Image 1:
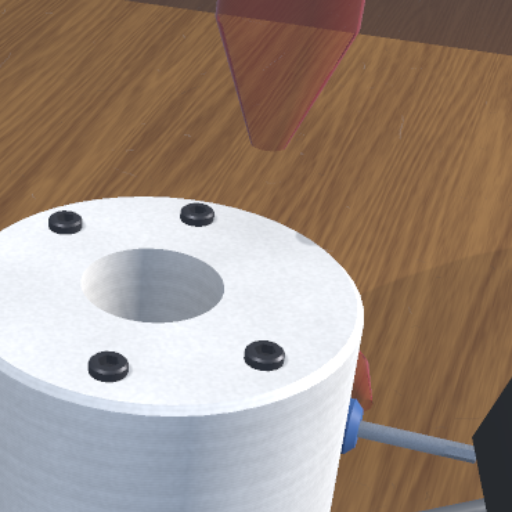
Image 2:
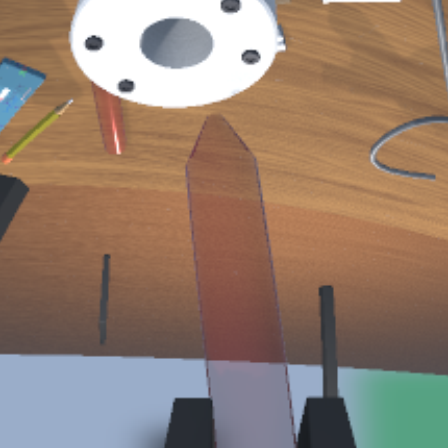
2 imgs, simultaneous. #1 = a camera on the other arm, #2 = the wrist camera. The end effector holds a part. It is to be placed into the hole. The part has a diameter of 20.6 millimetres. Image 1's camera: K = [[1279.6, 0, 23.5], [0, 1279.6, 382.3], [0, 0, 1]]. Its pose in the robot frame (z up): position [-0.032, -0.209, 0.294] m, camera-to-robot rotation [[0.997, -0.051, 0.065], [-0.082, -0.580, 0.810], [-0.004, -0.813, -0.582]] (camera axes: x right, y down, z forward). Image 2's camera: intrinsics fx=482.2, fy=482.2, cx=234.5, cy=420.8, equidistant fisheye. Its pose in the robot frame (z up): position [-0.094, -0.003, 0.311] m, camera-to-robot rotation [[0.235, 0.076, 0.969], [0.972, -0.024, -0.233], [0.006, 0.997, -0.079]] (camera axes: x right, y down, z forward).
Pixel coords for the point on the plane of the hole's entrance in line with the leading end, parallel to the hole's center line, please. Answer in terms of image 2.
(215, 76)
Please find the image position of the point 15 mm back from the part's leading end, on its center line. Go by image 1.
(283, 45)
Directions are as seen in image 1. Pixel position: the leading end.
(268, 145)
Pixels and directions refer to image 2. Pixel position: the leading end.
(214, 118)
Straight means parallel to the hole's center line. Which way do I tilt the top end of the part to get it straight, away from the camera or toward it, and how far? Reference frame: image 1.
Toward the camera, 6 degrees
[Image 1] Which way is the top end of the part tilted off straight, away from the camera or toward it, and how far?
Away from the camera, 6 degrees
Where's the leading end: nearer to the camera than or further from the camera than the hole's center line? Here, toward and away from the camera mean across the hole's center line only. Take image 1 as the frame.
further
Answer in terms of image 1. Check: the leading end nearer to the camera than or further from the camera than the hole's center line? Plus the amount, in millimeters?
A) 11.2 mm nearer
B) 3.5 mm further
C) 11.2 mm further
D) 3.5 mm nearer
C
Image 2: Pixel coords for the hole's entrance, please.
(176, 44)
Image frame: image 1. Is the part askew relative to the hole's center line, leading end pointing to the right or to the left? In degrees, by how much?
2° left
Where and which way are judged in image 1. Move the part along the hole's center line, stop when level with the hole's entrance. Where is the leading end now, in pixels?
(255, 255)
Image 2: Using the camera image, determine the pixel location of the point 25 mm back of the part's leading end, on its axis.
(223, 185)
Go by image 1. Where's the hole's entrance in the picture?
(152, 284)
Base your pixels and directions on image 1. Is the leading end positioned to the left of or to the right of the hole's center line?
right
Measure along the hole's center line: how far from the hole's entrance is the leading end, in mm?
19.0 mm
